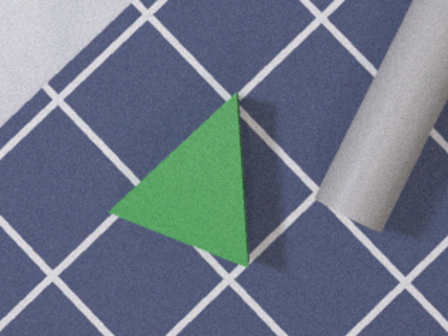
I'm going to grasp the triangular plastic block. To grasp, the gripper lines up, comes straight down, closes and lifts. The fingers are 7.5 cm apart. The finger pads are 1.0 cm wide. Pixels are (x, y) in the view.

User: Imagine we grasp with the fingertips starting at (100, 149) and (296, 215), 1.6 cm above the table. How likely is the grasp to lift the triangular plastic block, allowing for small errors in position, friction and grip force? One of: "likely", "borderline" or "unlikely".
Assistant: borderline
